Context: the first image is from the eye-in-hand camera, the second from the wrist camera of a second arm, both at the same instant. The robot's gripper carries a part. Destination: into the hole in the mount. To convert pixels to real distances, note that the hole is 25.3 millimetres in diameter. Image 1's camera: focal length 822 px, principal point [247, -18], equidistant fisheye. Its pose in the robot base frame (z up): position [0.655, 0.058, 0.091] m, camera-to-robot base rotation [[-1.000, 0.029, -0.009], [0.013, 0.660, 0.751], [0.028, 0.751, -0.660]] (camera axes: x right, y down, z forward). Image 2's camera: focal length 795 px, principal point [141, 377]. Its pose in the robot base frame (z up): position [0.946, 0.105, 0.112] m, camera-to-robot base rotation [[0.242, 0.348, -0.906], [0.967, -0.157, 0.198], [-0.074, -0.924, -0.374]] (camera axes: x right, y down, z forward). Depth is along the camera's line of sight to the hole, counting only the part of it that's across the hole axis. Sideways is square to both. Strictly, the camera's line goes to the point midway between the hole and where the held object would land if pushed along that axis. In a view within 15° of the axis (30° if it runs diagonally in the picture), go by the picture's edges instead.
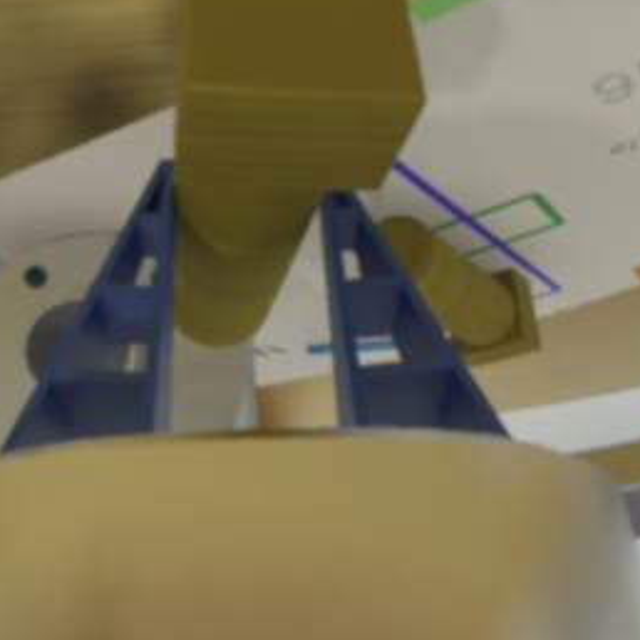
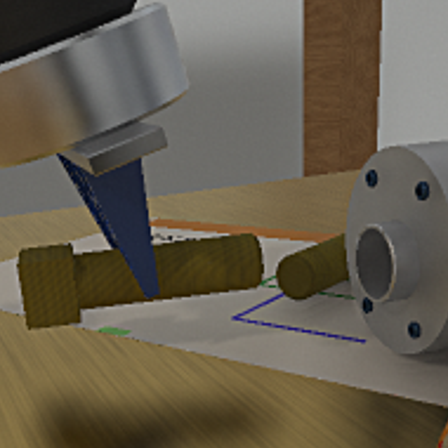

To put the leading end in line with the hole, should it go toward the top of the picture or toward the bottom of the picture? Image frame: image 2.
down
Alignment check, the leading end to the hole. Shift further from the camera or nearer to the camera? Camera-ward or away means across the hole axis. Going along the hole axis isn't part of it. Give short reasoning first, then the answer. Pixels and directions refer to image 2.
Image 2: leading end at [258, 260], hole at [373, 263]
Image 1: leading end at [216, 300], hole at [76, 349]
Let g be the gap along the axis, d the offset away from image 2's camera, and s the offset downward in image 2
s ≈ -7.2 mm
In image 2 it looks 42.4 mm out along the axis: 0.88 g + 0.48 d + 0.01 s = 42.4
In image 1 it looks 28.5 mm across the axis (right is positive): 0.93 d + 0.37 s = 28.5
Solving: g = 30.0 mm, d = 33.5 mm
Answer: nearer
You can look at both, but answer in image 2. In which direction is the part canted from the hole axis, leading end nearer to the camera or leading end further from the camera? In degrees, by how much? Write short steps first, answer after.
If it were straight, the part would be seen about 69° from end-on
It's seen about 78° from end-on
Its tail end leans 78 - 69 = 9° further from the camera, so its leading end points nearer to the camera
Answer: 9 degrees nearer
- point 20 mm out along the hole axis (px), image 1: [58, 324]
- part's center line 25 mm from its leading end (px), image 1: [230, 250]
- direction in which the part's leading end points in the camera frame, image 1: [-0.13, 0.68, 0.73]
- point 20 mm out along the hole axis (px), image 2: [321, 271]
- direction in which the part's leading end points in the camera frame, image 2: [0.99, -0.13, 0.05]
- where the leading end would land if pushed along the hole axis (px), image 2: [329, 250]
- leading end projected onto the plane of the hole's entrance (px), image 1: [222, 341]
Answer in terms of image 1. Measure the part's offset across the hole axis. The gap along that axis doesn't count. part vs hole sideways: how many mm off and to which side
32.3 mm, right
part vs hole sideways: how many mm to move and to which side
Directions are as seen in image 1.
32.3 mm, left
